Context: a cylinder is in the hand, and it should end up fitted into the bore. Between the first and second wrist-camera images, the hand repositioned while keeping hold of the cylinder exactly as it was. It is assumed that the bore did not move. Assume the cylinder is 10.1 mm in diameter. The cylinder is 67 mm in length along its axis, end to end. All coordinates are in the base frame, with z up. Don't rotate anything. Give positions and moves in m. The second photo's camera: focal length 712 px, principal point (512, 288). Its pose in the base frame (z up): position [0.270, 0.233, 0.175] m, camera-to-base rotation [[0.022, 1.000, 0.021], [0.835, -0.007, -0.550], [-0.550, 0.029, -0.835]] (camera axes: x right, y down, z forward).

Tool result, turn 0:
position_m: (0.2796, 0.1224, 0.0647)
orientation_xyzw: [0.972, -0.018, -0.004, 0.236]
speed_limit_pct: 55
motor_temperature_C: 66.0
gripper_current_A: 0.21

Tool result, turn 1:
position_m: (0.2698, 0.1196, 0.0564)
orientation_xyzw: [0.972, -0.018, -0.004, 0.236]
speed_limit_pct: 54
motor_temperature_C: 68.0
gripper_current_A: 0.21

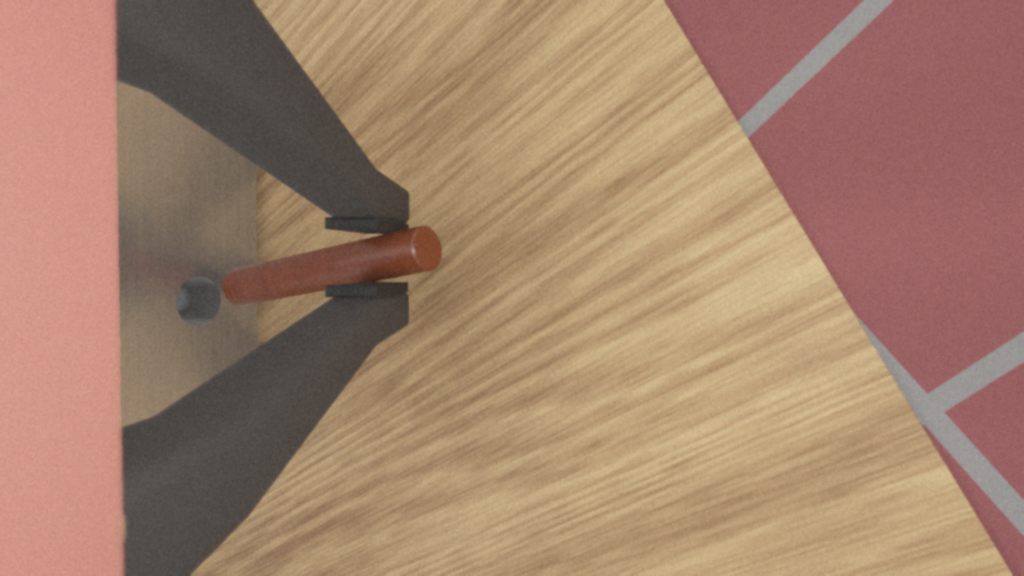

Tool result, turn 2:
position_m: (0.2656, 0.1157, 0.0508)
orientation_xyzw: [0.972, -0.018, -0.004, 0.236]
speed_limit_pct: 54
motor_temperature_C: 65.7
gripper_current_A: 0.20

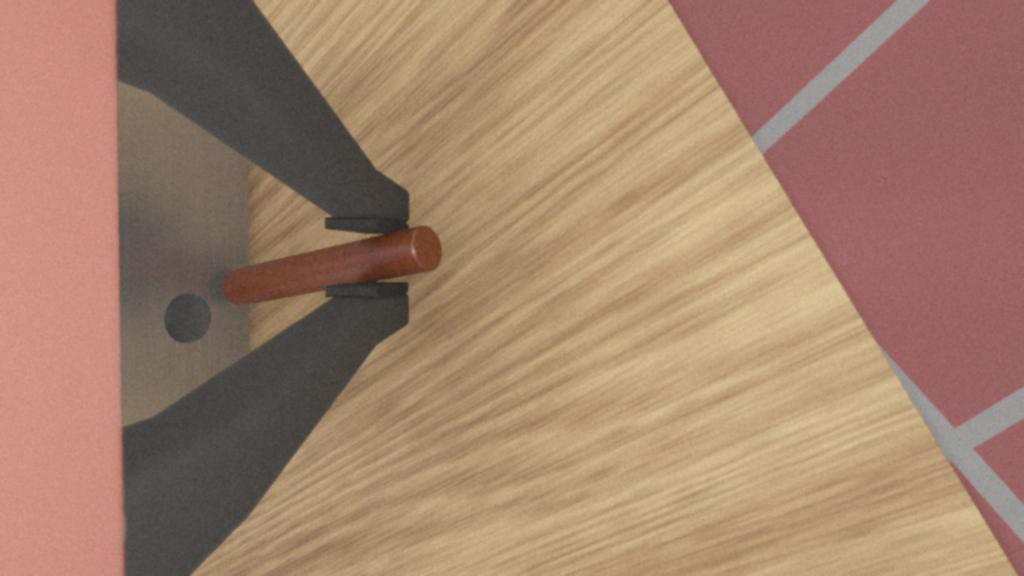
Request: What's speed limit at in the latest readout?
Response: 54%
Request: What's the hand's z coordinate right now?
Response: 0.0508
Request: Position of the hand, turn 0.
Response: (0.2796, 0.1224, 0.0647)
